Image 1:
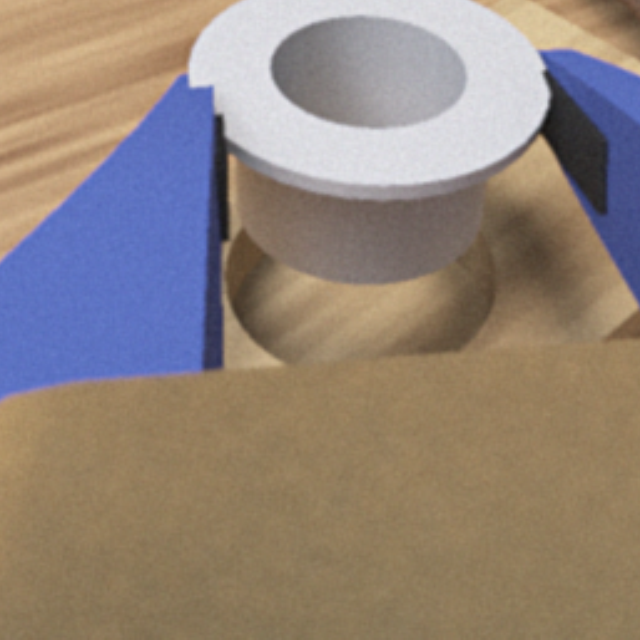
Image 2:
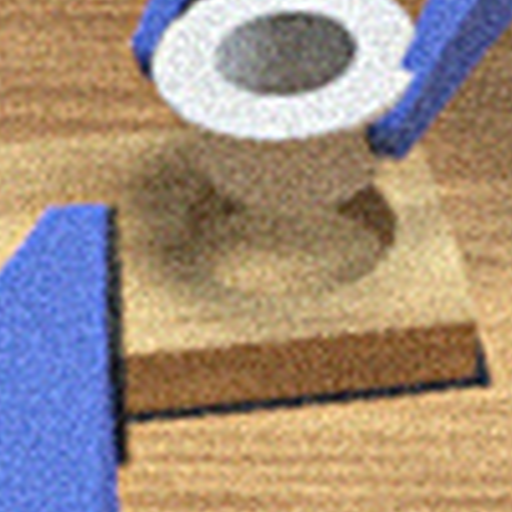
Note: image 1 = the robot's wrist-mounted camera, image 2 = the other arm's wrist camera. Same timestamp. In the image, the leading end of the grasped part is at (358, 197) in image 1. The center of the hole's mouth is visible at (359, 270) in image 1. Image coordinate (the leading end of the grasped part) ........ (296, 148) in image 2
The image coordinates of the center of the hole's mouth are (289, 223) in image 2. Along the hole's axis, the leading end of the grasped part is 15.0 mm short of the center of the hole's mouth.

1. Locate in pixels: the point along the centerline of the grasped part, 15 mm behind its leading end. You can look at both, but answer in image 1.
(366, 99)

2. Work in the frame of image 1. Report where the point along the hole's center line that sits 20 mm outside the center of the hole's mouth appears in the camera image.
(360, 159)

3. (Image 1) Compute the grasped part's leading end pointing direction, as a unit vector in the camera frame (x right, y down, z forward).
[-0.03, 0.83, 0.55]

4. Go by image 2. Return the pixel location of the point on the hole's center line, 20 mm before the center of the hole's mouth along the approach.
(289, 127)

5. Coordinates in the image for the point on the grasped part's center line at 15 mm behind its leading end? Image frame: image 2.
(288, 74)

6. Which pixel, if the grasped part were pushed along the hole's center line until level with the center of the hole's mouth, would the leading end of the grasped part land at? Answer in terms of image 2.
(295, 219)

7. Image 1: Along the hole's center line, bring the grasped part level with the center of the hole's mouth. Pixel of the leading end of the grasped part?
(358, 278)

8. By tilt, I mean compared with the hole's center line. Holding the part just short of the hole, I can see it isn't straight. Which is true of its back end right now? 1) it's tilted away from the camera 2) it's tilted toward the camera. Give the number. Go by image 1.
1

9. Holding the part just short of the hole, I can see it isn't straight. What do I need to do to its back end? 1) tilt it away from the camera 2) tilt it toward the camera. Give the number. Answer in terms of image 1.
2

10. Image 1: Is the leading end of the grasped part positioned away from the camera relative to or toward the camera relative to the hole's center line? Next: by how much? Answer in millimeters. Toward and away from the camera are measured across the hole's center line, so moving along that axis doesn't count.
Toward, 1.5 mm

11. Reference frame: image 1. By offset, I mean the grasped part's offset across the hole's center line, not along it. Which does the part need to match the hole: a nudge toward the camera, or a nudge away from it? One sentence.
It needs a nudge away from the camera.
